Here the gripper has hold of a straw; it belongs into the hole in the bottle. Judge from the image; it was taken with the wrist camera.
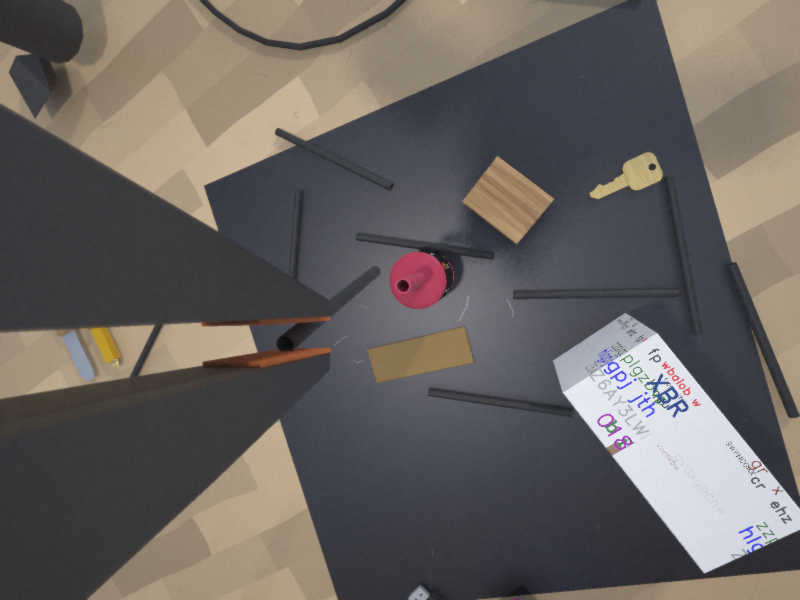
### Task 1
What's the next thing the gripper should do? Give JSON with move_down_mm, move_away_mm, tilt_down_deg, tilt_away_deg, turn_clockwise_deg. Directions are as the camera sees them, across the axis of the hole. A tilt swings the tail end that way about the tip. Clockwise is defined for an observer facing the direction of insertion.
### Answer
{"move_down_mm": 10.5, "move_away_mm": -2.9, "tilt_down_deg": -9, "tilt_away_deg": 0, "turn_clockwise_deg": 0}
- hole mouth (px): (402, 286)
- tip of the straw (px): (375, 271)
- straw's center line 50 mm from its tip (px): (338, 300)
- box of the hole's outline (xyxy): [397, 279, 408, 292]
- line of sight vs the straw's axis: 20°
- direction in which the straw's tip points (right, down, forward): [0.22, -0.27, 0.94]
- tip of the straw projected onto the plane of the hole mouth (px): (392, 268)
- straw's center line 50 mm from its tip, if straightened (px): (332, 279)
